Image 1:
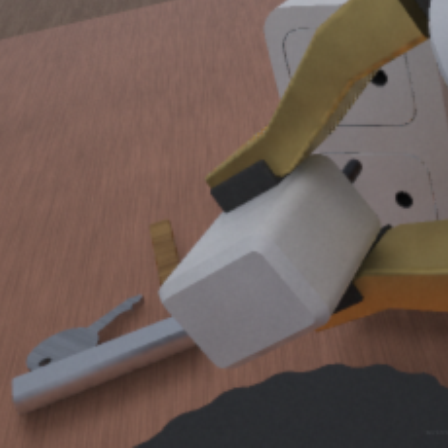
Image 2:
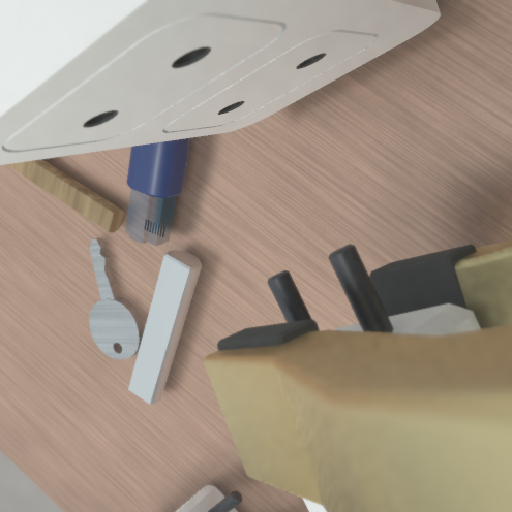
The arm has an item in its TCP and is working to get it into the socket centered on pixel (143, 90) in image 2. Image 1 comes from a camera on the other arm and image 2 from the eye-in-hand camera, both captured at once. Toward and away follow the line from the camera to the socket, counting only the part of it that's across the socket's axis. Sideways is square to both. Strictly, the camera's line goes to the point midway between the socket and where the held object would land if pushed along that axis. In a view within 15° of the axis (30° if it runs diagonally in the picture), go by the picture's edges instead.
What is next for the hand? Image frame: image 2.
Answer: Tilt the item's tail end 5° left, pivoting on its tip. Roll it 27° clockwise, as seen from its tail end. Move the item 14 mm left and 9 mm to the near side. Then guide it straight in.
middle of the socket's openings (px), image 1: (348, 77)
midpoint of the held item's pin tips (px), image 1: (329, 179)
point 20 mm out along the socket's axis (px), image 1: (316, 108)
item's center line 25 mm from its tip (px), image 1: (290, 235)
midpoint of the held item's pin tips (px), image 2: (305, 262)
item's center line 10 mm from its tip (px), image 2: (331, 316)
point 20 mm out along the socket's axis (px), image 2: (195, 219)
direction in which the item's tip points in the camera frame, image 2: [-0.45, -0.88, -0.14]
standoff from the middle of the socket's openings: 33 mm
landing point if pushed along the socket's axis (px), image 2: (230, 66)
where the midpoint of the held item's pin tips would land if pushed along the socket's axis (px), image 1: (380, 122)
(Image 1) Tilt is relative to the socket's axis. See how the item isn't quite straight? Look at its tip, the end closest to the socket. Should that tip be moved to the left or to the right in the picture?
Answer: Right
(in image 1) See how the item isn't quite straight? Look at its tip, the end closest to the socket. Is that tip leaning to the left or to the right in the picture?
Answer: Left
